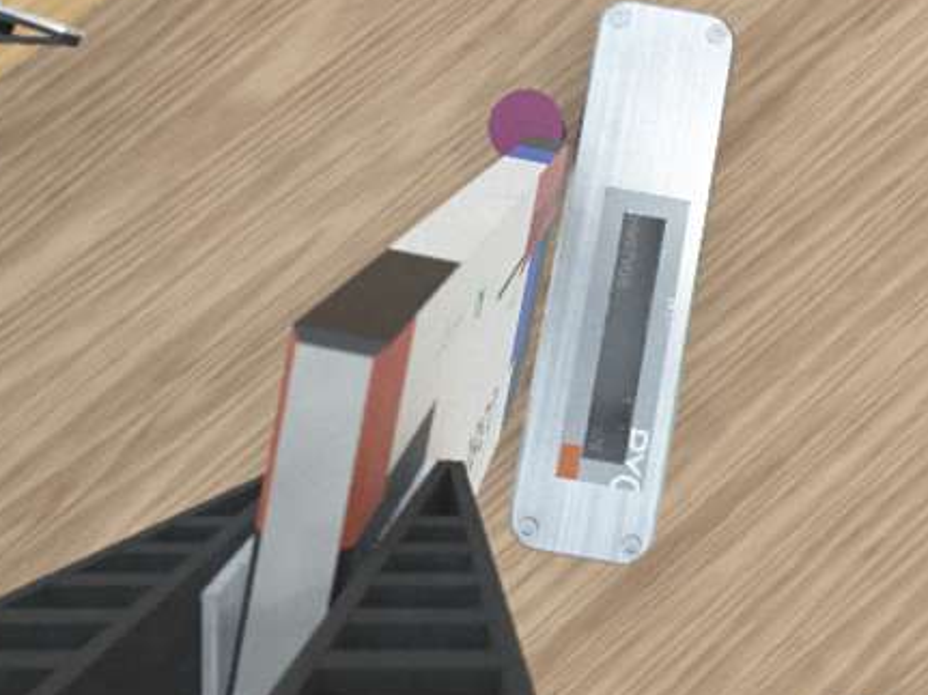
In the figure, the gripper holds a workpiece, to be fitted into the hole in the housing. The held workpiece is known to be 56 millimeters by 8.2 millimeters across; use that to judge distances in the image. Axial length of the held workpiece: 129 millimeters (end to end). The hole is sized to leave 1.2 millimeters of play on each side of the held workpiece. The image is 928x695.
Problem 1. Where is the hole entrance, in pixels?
(624, 336)
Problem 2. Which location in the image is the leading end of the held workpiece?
(527, 258)
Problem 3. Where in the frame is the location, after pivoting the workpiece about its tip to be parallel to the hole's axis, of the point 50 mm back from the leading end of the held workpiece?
(491, 285)
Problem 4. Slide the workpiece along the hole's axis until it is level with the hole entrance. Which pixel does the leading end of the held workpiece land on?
(535, 252)
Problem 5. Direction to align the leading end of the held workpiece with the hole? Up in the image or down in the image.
down
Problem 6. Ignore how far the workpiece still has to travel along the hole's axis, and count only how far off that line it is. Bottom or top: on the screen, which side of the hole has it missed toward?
top
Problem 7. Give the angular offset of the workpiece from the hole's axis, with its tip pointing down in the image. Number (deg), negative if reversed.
-9.6
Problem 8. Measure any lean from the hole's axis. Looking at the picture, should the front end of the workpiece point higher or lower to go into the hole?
lower
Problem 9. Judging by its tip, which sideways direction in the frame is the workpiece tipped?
Right
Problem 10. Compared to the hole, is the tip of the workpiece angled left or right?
Right.
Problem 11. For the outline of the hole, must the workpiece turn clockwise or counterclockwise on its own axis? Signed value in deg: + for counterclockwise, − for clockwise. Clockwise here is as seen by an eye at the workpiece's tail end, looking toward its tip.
1.5
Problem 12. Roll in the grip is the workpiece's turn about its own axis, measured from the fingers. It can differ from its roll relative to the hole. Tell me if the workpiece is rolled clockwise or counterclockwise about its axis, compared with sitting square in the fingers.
clockwise
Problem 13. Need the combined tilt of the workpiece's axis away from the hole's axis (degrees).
9.8 deg
